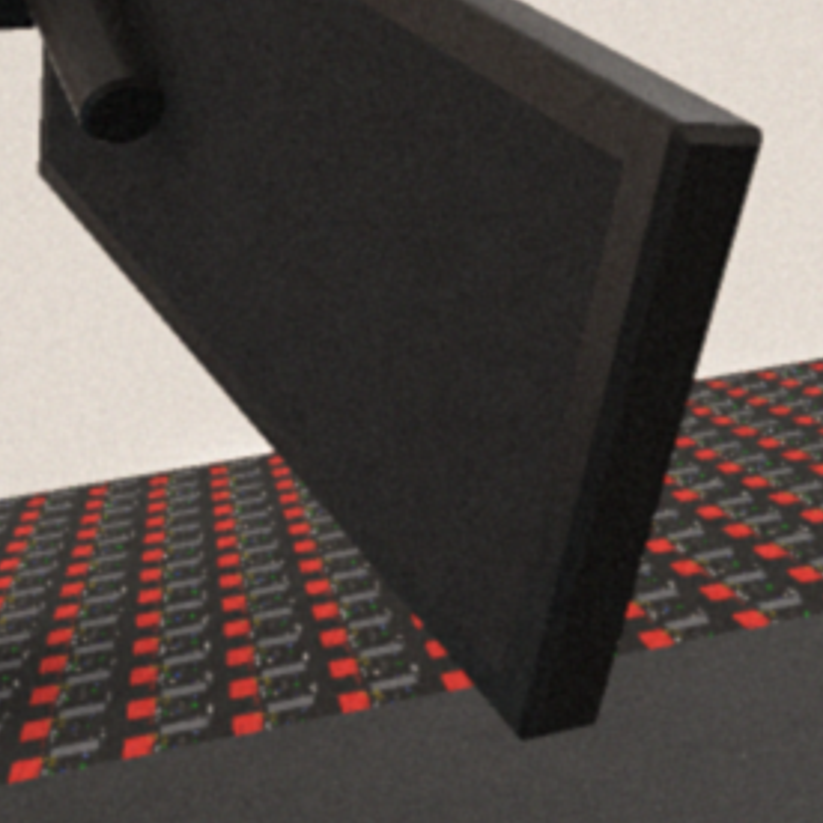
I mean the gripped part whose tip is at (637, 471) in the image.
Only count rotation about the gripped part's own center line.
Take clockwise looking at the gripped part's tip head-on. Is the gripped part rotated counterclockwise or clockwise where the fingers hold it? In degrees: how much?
clockwise, 9°

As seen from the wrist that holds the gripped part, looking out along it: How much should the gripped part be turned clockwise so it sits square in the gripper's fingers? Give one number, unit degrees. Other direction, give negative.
+9
